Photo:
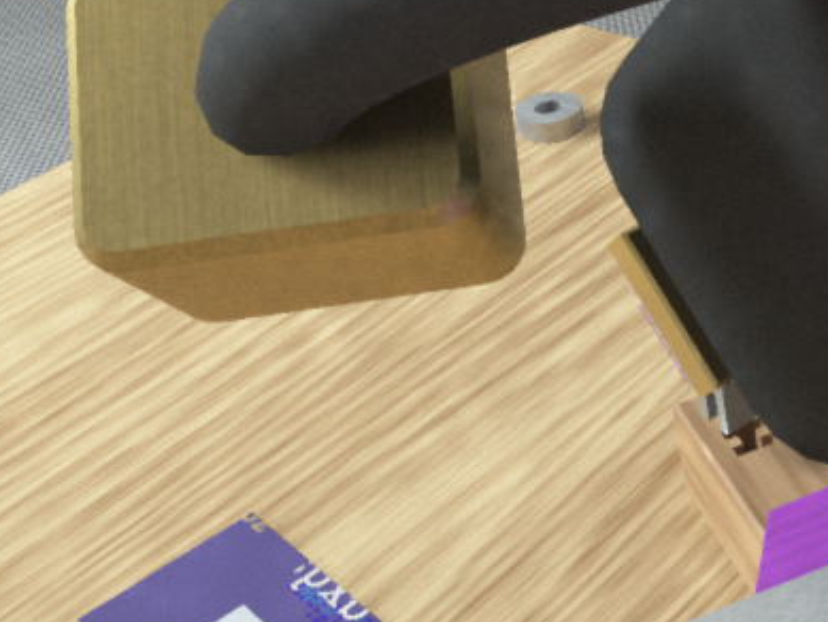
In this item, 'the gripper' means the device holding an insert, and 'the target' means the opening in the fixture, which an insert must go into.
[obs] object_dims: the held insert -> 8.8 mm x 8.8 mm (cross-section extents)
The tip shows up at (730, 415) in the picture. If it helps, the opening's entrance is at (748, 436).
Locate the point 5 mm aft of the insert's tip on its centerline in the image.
(728, 398)
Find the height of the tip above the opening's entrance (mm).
9
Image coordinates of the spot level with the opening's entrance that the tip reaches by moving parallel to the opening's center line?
(735, 448)
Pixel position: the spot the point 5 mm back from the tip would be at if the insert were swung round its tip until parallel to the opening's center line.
(728, 397)
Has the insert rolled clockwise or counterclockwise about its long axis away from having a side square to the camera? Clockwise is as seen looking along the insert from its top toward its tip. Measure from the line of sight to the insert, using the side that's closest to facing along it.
counterclockwise
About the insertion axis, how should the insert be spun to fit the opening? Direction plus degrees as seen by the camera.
CW 16°
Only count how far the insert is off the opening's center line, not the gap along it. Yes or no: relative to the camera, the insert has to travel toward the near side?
No
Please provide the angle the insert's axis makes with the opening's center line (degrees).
3
